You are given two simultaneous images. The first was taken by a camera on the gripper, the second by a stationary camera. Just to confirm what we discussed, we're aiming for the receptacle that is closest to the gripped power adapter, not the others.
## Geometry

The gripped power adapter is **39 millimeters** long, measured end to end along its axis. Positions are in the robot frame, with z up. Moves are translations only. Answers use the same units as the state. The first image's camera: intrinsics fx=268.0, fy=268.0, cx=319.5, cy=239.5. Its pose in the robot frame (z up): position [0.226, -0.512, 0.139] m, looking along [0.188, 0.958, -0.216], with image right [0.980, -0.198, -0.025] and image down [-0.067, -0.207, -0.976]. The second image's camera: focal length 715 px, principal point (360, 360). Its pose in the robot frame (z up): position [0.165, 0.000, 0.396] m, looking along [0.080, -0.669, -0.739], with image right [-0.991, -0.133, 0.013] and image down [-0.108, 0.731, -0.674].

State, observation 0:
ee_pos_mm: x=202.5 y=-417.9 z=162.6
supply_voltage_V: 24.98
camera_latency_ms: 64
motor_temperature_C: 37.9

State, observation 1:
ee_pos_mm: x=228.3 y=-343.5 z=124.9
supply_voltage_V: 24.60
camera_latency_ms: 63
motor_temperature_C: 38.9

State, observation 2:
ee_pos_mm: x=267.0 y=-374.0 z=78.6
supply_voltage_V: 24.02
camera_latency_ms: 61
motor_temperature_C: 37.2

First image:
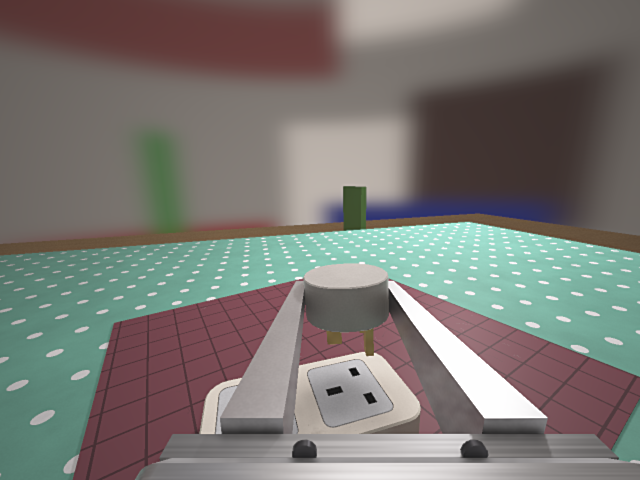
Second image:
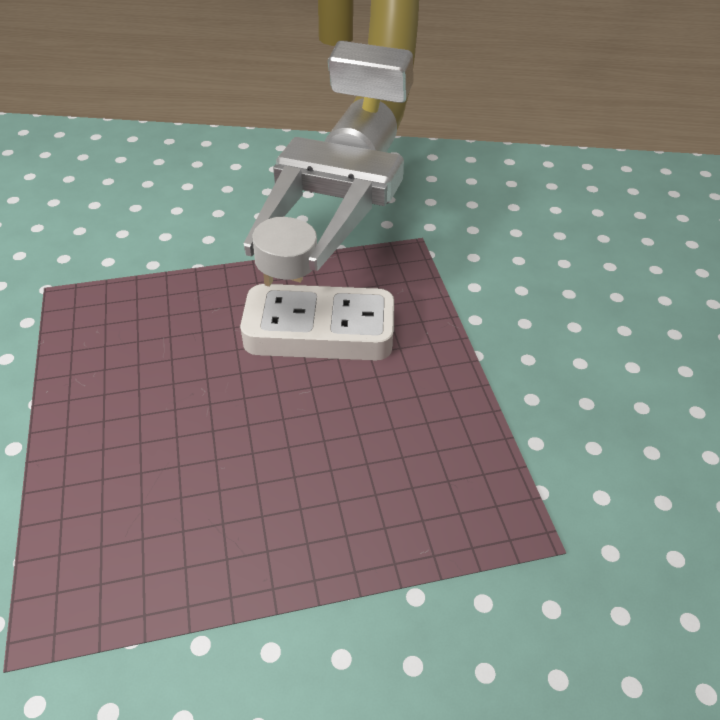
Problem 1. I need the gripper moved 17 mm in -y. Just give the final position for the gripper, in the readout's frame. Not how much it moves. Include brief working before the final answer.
Now at x=267.0 y=-374.0 z=78.6
Move by x=0.0 y=-17.0 z=0.0
x: 267.0 + 0.0 = 267.0
y: -374.0 - 17.0 = -391.0
z: 78.6 + 0.0 = 78.6
Answer: x=267.0 y=-391.0 z=78.6

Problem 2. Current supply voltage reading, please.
24.02 V

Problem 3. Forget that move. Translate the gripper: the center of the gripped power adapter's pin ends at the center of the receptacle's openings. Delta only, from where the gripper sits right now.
x=-0.3 y=2.2 z=-31.3

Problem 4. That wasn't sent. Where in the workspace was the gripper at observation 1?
x=228.3 y=-343.5 z=124.9
